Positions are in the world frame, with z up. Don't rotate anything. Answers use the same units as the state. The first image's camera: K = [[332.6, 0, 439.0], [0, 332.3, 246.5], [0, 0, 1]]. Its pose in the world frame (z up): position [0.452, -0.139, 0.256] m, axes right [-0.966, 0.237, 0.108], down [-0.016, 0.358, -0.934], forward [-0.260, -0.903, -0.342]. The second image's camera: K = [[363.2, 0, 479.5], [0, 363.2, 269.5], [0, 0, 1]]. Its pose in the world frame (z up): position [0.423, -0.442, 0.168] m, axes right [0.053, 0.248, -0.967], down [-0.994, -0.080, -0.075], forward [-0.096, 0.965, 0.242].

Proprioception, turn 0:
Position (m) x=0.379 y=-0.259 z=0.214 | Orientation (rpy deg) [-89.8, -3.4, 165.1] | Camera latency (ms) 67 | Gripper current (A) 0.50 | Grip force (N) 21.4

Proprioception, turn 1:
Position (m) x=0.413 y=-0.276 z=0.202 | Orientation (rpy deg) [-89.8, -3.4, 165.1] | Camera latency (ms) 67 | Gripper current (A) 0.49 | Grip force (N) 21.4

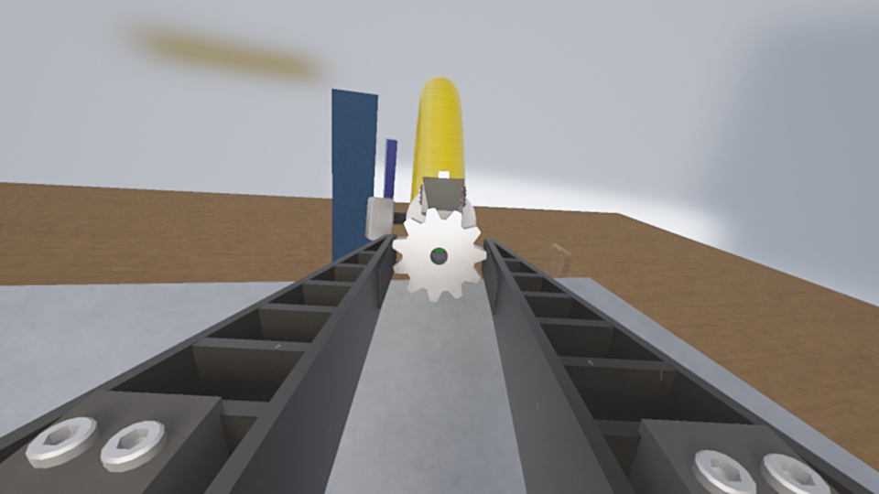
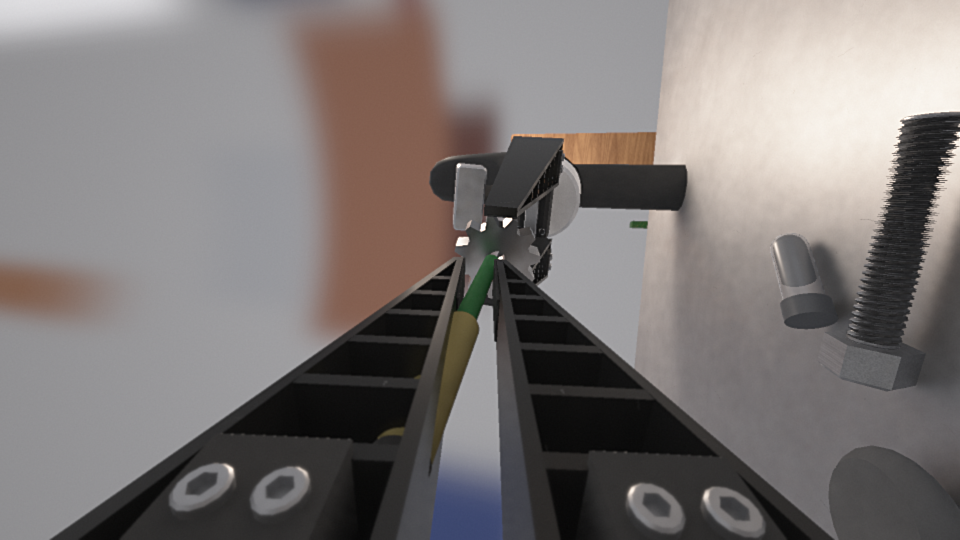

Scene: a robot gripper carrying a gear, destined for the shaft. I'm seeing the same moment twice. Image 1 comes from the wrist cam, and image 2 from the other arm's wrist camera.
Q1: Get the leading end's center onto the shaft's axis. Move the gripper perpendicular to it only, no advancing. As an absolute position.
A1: x=0.413 y=-0.276 z=0.204
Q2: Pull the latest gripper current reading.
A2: 0.49 A
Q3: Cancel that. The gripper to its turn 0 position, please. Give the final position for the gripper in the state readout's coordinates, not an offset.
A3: x=0.379 y=-0.259 z=0.214
